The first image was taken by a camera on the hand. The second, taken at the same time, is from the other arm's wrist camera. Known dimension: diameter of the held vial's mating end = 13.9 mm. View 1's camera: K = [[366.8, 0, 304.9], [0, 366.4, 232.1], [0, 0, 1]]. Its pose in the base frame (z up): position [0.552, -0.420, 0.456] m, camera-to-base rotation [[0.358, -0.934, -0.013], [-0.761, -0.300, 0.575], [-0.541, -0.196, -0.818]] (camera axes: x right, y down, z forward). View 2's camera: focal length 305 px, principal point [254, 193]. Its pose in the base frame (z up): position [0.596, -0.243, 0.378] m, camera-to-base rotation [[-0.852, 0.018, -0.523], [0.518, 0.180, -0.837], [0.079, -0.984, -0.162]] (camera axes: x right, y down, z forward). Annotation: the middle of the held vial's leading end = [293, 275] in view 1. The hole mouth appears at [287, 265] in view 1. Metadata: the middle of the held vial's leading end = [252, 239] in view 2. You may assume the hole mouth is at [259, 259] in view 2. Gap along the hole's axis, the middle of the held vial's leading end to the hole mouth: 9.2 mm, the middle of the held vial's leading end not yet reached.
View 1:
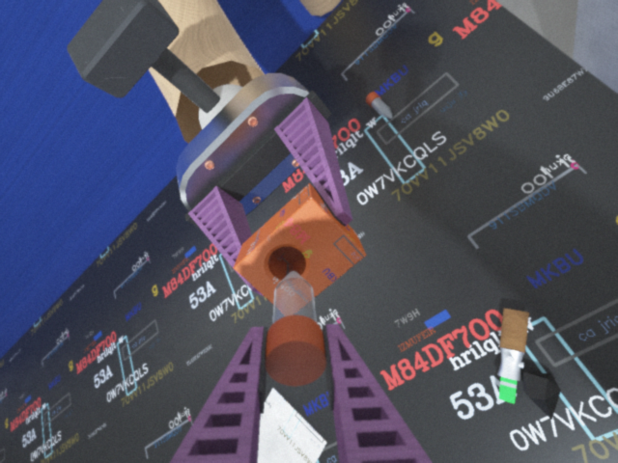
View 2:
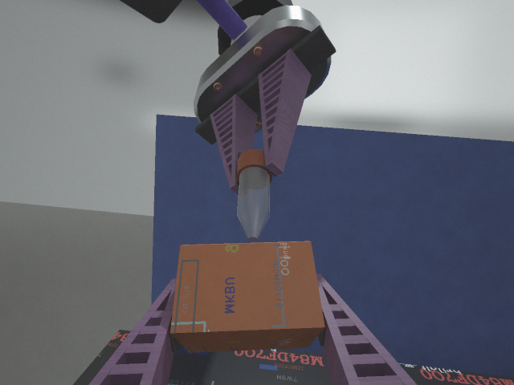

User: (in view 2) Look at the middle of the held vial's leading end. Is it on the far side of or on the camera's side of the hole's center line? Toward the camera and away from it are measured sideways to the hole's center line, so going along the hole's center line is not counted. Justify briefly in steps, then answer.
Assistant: View 2: tip at [252, 239], hole at [259, 259]
View 1: tip at [293, 275], hole at [287, 265]
Let g be the gap along the axis, d the offset away from view 2's camera, and s the offset to the right in view 2
s ≈ -2.2 mm
In view 2 it looks 7.8 mm out along the axis: 0.92 g - 0.4 d = 7.8
In view 1 it looks 3.5 mm out along the axis: 0.41 g + 0.64 d + 0.65 s = 3.5
Solving: g = 9.3 mm, d = 1.8 mm
So: Far side
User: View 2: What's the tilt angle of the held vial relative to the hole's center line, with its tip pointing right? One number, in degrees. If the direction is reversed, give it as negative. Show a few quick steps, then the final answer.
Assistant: Tip at [252, 239]
30 mm back along its center line: [254, 184]
If it were straight, that would be at [250, 179]
The difference has a component of 3.8 px right
At about 2.2 px/mm, that's 3.8 / 2.2 = 1.7 mm
Its back end leans asin(1.7 / 30) = 3° that way, so its tip points left
So: -3
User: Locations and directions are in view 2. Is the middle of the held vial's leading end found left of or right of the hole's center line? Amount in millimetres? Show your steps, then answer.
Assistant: Tip at [252, 239], hole at [259, 259]
Gap along the axis ≈ 9.2 mm
Pushed straight in, it lands at [253, 261]
Its miss has a component of 5.9 px left
Scale that way ≈ 2.68 px/mm
Offset = 5.9 / 2.68 = 2.2 mm
So: 2.2 mm left
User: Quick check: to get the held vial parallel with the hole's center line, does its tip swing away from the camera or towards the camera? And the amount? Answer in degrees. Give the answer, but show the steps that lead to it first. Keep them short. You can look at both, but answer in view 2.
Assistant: Tip at [252, 239]
30 mm back along its center line: [254, 184]
If it were straight, that would be at [250, 179]
The difference has a component of 4.3 px away from the camera
At about 1.36 px/mm, that's 4.3 / 1.36 = 3.2 mm
Its back end leans asin(3.2 / 30) = 6° that way, so its tip points towards the camera
So: 6° away
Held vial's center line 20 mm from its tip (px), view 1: [294, 307]
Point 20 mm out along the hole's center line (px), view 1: [285, 288]
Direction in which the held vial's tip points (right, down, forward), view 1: [-0.04, -0.44, 0.90]
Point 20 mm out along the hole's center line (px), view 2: [257, 213]
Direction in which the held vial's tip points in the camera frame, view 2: [-0.02, 0.74, -0.67]
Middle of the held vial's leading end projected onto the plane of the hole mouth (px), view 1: [293, 265]
